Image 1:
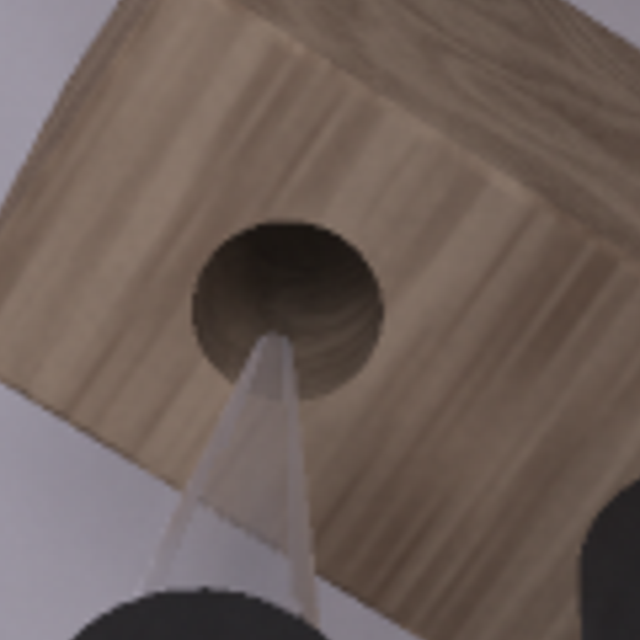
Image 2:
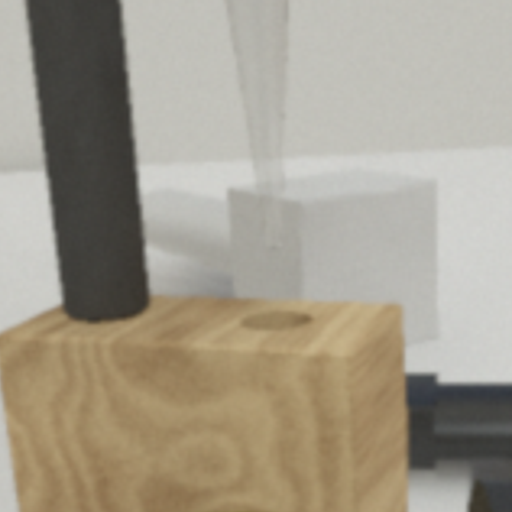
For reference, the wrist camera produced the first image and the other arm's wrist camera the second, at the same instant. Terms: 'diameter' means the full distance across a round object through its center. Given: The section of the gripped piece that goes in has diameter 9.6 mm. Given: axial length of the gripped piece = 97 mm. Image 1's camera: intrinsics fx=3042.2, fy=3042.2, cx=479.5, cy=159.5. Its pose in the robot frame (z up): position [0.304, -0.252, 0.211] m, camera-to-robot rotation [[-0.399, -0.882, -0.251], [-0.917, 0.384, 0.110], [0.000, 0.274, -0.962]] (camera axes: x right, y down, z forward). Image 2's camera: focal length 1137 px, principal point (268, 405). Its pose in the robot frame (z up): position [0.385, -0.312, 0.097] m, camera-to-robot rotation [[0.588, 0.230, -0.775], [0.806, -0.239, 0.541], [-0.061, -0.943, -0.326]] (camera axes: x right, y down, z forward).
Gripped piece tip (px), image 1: (273, 350)
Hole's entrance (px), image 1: (287, 311)
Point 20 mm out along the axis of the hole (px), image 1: (261, 447)
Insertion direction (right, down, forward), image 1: [0.00, -0.27, 0.96]
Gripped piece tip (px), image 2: (274, 249)
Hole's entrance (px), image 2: (275, 320)
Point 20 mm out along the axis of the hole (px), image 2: (267, 176)
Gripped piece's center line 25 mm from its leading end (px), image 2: (261, 57)
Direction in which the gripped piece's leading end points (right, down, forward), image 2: [0.07, 0.95, 0.29]
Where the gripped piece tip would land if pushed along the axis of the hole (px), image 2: (278, 323)
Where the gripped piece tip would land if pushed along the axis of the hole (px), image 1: (286, 286)
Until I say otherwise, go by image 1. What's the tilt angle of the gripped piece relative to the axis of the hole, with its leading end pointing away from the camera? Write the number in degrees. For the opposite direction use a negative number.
-2.2
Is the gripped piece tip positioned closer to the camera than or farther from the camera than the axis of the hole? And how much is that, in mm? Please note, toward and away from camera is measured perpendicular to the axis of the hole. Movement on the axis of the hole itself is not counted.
Closer, 1 mm
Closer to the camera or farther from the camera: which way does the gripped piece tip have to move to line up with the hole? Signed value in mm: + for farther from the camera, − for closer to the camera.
1
